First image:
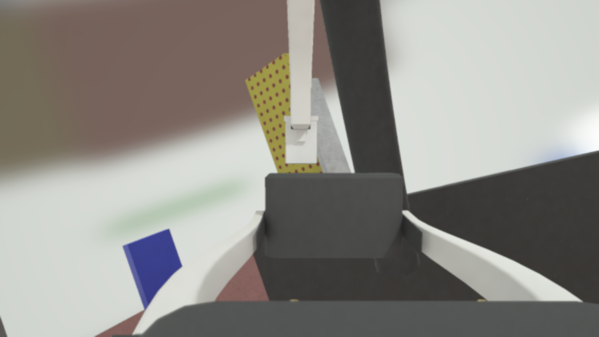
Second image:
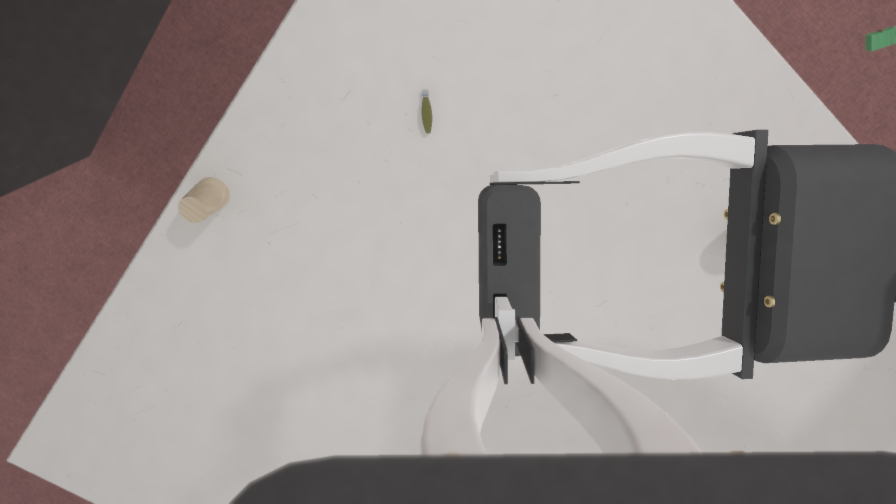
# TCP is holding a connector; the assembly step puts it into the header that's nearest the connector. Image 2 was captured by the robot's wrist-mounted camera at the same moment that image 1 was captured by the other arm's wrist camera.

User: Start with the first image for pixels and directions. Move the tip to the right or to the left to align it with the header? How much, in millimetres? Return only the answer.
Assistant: 0 mm

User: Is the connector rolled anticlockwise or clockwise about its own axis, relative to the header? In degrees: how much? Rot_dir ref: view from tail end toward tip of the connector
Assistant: 0.0°

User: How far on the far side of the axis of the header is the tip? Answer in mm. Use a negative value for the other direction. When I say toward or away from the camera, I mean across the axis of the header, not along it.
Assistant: 0
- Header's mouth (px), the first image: (301, 173)
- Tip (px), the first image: (301, 163)
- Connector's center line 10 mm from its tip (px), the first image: (301, 143)
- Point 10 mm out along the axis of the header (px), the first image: (301, 152)
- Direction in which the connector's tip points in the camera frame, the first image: [0.00, 1.00, 0.03]
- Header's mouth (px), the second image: (500, 313)
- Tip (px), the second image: (501, 317)
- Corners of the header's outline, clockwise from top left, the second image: (493, 293), (506, 293), (506, 334), (493, 334)
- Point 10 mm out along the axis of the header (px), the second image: (502, 320)
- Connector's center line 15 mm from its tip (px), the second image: (504, 328)
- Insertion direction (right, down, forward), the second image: [0.02, -0.13, 0.99]
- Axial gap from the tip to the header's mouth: 5 mm
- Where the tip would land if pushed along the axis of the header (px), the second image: (500, 313)
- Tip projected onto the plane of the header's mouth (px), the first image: (301, 173)
